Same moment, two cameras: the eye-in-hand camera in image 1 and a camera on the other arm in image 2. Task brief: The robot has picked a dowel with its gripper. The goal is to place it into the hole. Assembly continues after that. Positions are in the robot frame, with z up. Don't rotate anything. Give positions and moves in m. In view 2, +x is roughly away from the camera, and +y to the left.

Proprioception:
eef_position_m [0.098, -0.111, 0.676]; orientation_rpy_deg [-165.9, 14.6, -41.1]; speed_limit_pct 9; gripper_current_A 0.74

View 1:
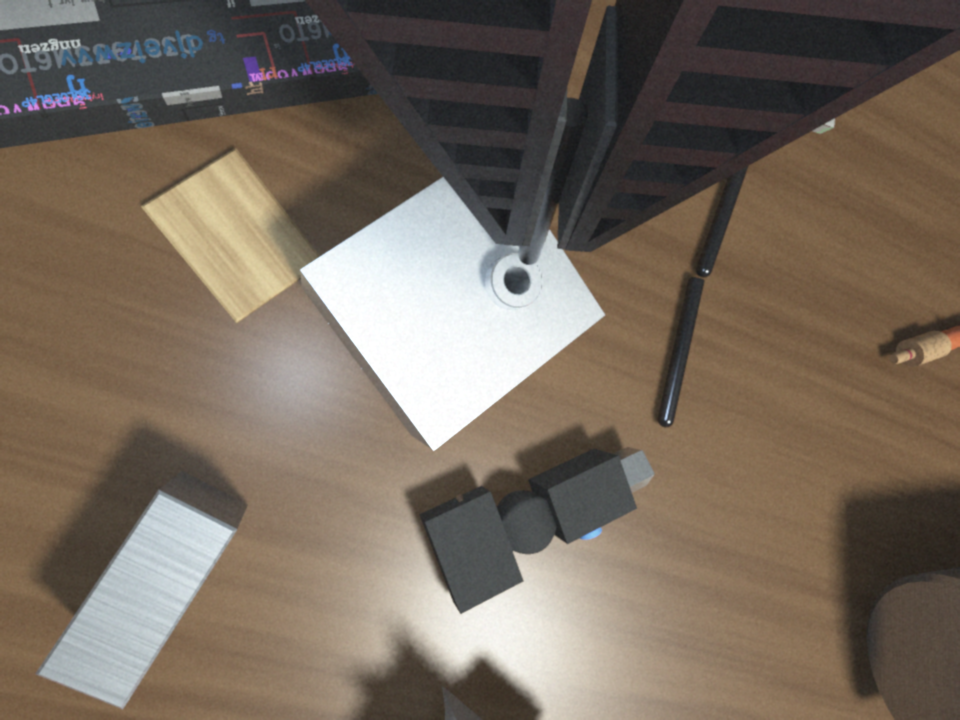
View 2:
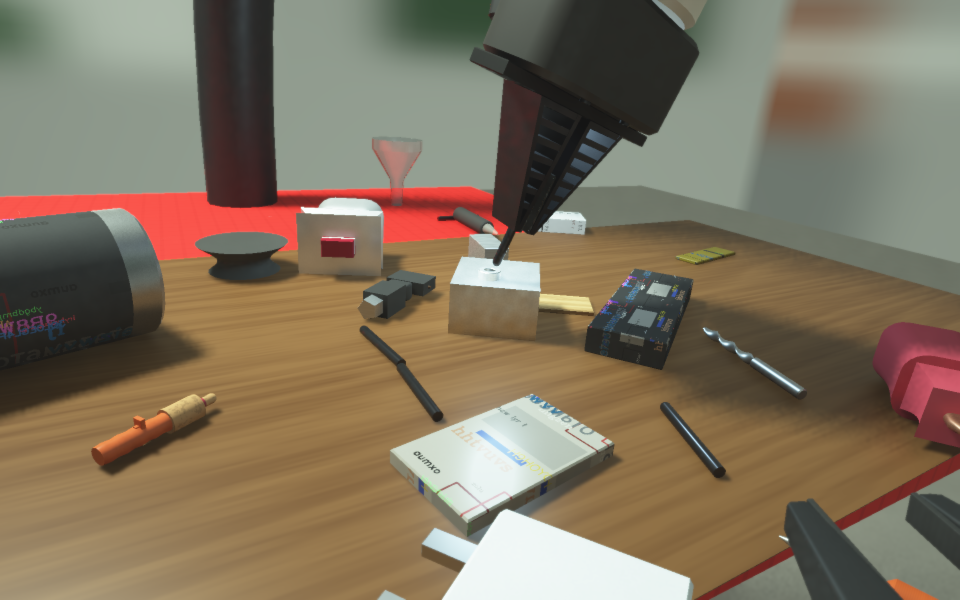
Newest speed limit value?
9%
